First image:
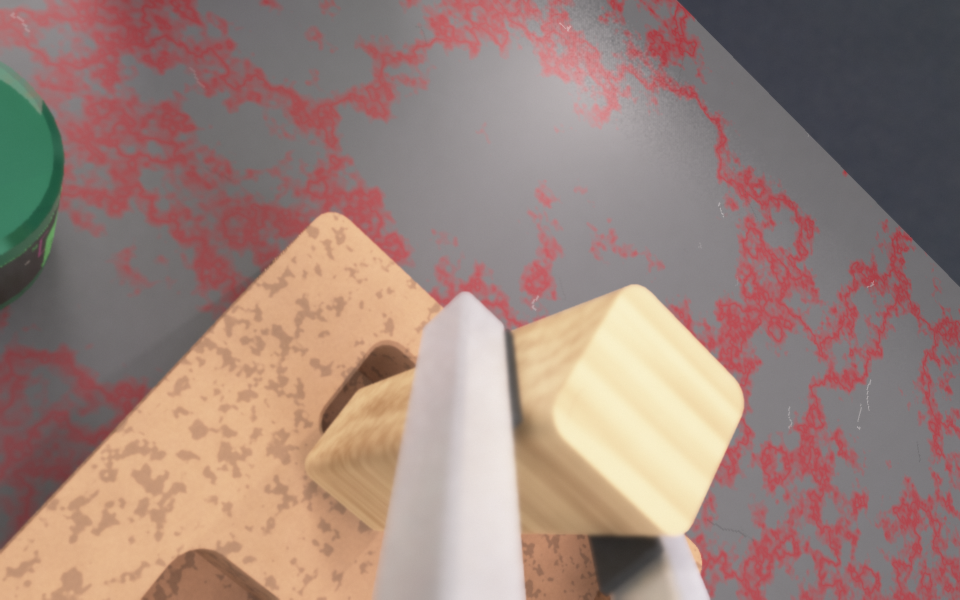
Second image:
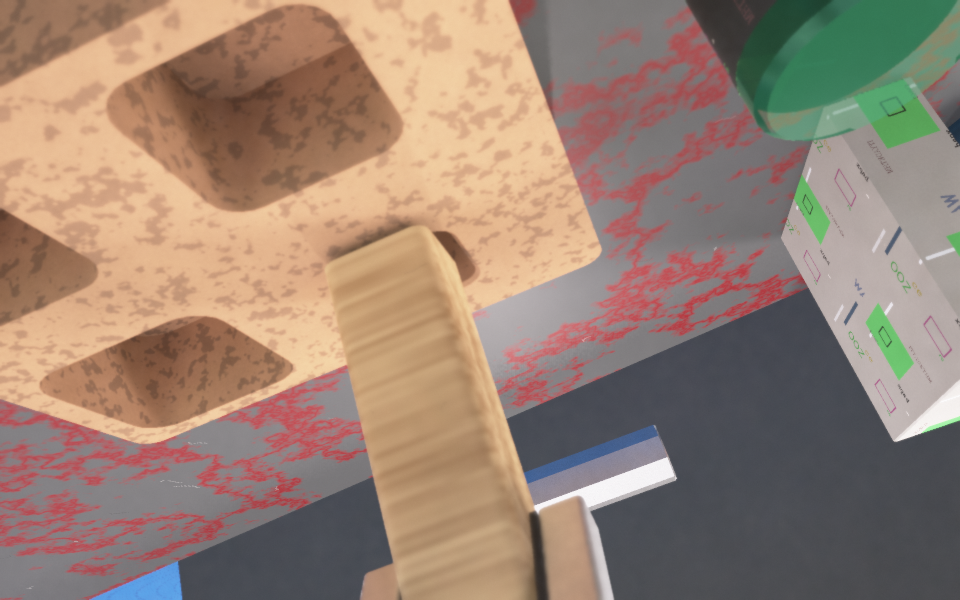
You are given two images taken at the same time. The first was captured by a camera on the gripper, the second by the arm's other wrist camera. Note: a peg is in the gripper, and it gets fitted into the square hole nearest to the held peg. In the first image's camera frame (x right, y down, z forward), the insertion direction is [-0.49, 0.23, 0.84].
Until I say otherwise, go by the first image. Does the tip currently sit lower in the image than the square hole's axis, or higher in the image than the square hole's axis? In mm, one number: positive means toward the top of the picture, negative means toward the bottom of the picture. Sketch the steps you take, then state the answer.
Tip at (373, 457), square hole at (395, 418)
Gap along the axis ≈ 2.6 mm
Pushed straight in, it lands at (369, 458)
Its miss has a component of 33.5 px toward the bottom of the picture
Scale that way ≈ 4.28 px/mm
Offset = 33.5 / 4.28 = 7.8 mm
Answer: -7.8

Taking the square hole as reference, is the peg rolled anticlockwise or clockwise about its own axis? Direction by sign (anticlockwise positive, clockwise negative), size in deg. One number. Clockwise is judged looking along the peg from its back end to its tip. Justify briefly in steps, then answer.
Across its tip, its midline runs from (332, 422) to (413, 491)
Matched to the square hole, that would run from (332, 422) to (413, 491)
So it's rolled about 0°
Answer: 0

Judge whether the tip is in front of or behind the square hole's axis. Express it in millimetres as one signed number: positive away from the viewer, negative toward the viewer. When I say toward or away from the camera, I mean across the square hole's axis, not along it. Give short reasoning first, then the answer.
The first image: tip at (373, 457), square hole at (395, 418)
The second image: tip at (392, 267), square hole at (411, 277)
Let g be the gap along the axis, d the offset away from the first image's camera, and s the offset downward in the first image
s ≈ 7.8 mm
In the first image it looks -7.0 mm out along the axis: 0.42 g + 0.91 d - 0.04 s = -7.0
In the second image it looks -3.2 mm out along the axis: 0.87 g + 0.45 d - 0.21 s = -3.2
Solving: g = 2.6 mm, d = -8.6 mm
Answer: -8.6
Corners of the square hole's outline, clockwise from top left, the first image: (385, 334), (469, 410), (405, 505), (313, 426)
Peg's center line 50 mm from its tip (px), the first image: (480, 438)
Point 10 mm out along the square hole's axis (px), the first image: (413, 413)
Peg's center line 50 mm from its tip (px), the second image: (450, 471)
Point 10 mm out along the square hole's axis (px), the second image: (421, 312)
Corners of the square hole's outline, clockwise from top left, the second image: (332, 276), (445, 227), (482, 277), (381, 319)
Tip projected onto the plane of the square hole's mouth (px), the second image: (390, 258)
